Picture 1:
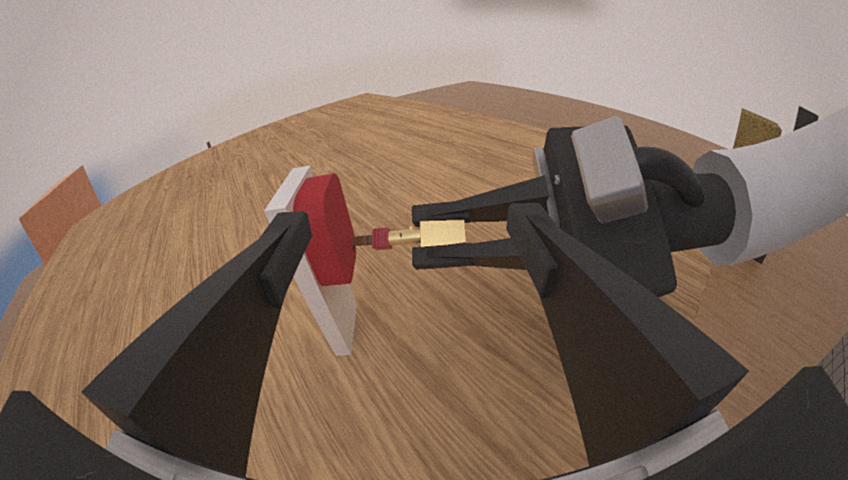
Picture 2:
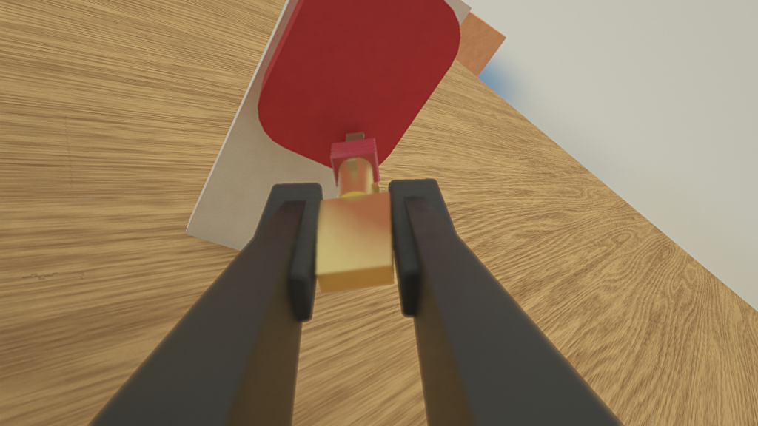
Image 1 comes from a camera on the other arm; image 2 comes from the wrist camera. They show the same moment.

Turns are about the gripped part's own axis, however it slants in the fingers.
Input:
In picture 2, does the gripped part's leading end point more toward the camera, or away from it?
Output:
away
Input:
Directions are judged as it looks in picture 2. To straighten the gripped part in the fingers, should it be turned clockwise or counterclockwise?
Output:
clockwise
